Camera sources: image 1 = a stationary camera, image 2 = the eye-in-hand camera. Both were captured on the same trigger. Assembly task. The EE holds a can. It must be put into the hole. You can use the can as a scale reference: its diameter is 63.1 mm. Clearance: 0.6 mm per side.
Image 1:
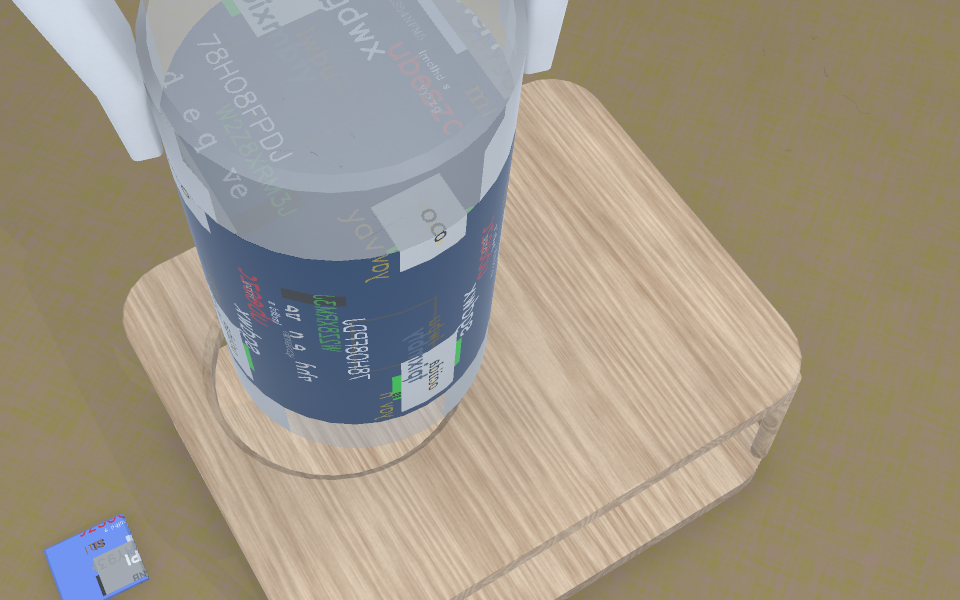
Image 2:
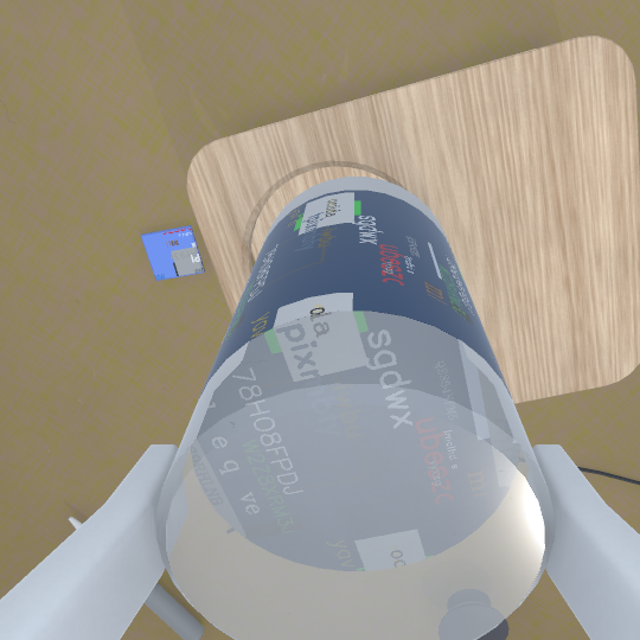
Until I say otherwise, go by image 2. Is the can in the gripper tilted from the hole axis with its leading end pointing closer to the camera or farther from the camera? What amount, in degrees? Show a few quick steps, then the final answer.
If it were straight, the can would be seen about 16° from end-on
It's seen about 21° from end-on
Its back end leans 21 - 16 = 5° farther from the camera, so its leading end points closer to the camera
Answer: closer, 5 degrees
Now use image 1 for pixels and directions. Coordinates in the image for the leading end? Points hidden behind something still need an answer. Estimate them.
[359, 329]
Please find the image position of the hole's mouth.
[337, 353]
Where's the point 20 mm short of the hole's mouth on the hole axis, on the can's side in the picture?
[328, 314]
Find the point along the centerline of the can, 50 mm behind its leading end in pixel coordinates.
[350, 232]
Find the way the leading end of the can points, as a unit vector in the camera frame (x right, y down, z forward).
[-0.05, 0.43, 0.90]
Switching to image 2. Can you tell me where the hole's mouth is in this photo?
[338, 264]
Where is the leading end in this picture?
[356, 272]
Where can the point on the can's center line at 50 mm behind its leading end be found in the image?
[355, 342]
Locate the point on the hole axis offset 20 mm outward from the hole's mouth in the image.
[334, 281]
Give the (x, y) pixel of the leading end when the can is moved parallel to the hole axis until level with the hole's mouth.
[357, 265]
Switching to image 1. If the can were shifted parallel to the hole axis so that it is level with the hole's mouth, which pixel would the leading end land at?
[362, 346]
